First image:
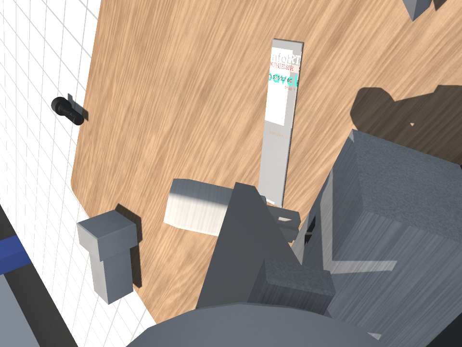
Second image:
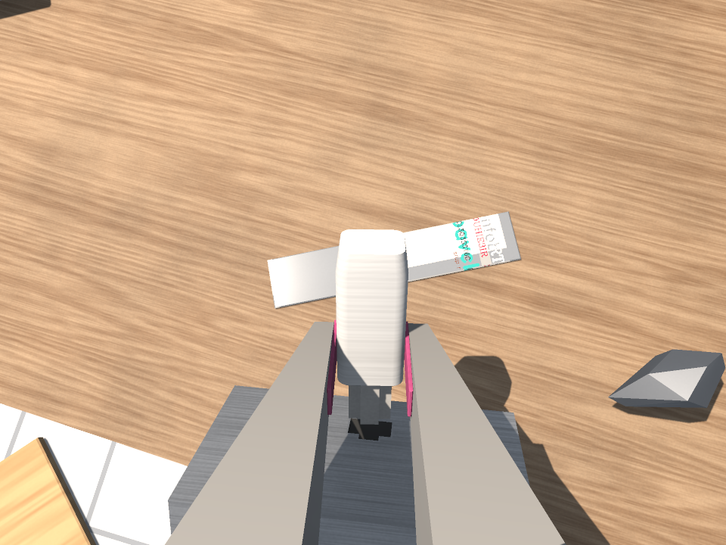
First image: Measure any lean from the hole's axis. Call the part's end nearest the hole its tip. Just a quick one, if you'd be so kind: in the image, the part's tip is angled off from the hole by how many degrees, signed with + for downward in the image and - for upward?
-6.6°
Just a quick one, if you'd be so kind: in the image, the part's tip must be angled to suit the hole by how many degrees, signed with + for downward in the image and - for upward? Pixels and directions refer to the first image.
+6.6°
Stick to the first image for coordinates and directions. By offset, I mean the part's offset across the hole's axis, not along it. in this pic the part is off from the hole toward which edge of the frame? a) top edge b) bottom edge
b
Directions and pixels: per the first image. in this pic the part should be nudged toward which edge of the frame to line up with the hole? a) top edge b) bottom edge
a
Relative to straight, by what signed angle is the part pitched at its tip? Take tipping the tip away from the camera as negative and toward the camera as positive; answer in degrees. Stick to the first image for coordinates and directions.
-6.6°
